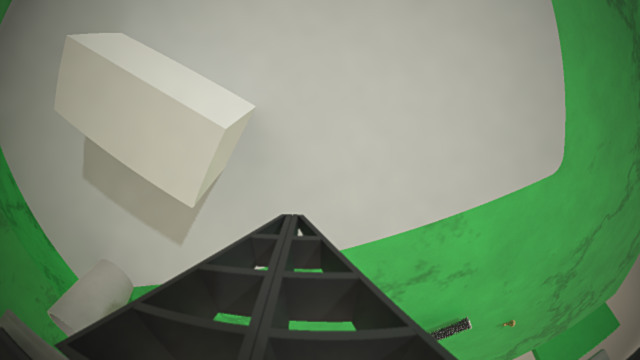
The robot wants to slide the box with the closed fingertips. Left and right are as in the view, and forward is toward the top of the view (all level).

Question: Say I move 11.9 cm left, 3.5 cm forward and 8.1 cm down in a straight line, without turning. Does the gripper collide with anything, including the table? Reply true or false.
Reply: true
